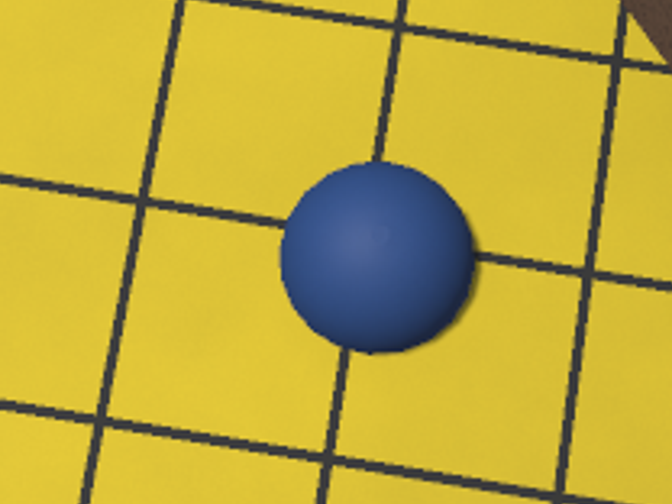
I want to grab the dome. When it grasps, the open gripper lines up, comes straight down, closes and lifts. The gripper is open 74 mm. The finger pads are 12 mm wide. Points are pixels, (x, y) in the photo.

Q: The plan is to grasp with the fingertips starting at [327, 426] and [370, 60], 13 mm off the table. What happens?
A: It slips out of the fingers as they lift.
